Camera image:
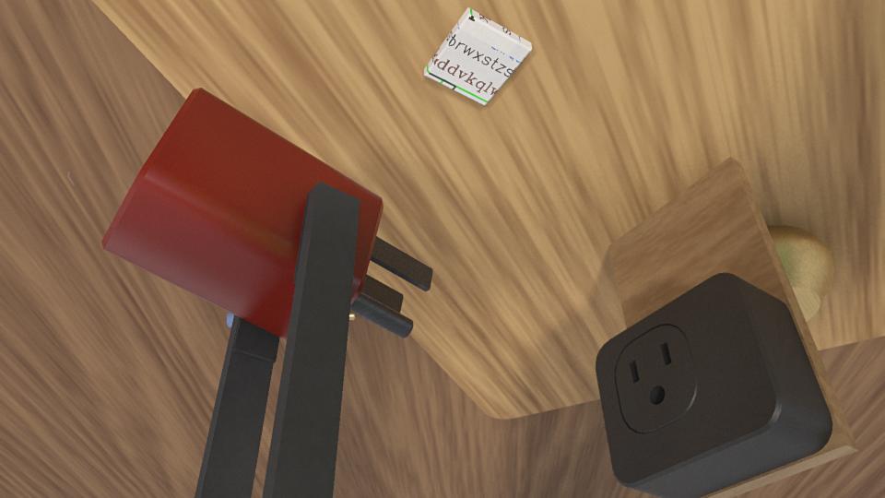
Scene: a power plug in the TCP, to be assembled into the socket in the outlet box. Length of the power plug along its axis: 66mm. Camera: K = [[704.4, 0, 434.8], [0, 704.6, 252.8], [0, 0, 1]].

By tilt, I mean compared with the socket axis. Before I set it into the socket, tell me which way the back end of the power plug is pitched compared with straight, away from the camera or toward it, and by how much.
Away from the camera by 5°
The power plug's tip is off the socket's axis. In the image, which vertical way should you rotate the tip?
Up
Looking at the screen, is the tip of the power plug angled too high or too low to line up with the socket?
Too low
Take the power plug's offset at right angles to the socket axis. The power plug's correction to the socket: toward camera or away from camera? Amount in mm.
Away from camera, 8 mm.
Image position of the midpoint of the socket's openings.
(653, 377)
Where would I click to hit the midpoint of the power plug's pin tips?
(412, 310)
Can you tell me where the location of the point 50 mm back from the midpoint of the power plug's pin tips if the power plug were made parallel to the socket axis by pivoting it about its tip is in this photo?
(208, 230)
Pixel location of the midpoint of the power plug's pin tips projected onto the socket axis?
(411, 277)
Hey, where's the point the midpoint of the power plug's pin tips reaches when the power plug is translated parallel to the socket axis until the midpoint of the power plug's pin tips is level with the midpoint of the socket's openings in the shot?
(662, 408)
